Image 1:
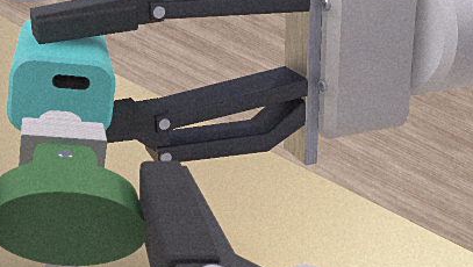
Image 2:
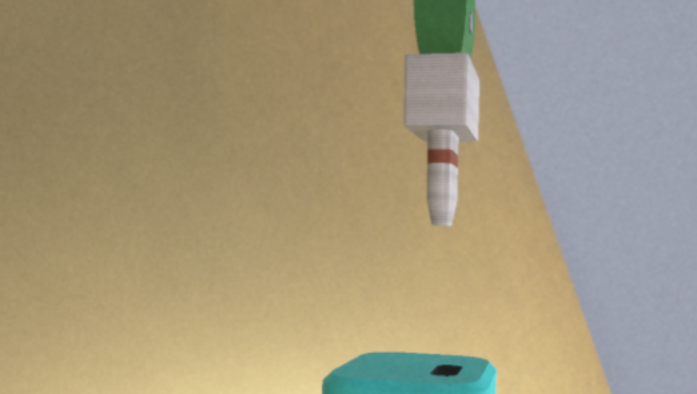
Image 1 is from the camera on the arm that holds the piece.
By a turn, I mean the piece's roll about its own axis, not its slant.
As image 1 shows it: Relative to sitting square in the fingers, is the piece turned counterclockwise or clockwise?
Clockwise
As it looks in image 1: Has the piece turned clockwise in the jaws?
Yes
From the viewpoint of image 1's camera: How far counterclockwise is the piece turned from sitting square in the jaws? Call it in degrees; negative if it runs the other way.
-6.0
